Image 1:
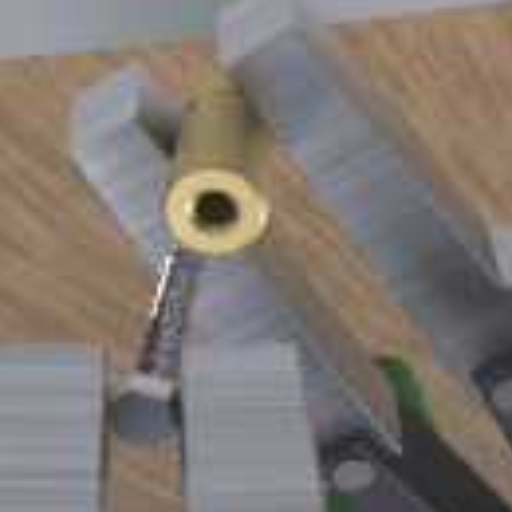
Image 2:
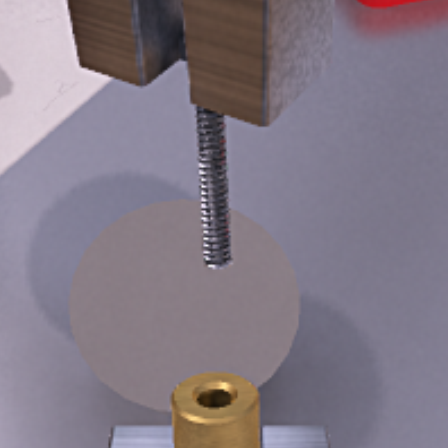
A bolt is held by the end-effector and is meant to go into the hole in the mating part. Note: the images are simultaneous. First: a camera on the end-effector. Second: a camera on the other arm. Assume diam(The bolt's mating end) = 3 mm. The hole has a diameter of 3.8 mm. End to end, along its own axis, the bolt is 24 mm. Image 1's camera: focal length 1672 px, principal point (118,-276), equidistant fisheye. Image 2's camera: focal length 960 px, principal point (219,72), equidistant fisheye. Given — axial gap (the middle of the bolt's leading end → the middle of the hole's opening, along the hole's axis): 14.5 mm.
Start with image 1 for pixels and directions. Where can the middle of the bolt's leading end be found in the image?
(186,261)
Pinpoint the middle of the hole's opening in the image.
(213,212)
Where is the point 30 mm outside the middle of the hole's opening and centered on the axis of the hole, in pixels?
(179,394)
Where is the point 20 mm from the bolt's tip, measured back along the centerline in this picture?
(150,390)
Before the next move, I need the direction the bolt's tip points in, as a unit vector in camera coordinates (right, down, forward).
[0.16, -0.17, 0.97]
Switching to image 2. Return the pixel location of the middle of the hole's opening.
(214,394)
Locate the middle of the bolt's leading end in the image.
(217,263)
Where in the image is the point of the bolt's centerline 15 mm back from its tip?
(210,124)
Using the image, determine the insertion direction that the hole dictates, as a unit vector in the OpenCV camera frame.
[0.03, 0.96, 0.29]
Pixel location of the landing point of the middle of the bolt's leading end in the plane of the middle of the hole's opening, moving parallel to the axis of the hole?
(221,378)
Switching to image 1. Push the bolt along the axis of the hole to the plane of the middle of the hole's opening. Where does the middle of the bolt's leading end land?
(202,183)
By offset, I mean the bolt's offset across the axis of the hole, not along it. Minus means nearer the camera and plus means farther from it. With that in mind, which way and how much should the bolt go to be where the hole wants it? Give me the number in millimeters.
+3 mm
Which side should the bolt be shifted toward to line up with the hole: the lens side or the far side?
the far side
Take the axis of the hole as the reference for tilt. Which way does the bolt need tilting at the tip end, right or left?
Left
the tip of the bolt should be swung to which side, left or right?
left
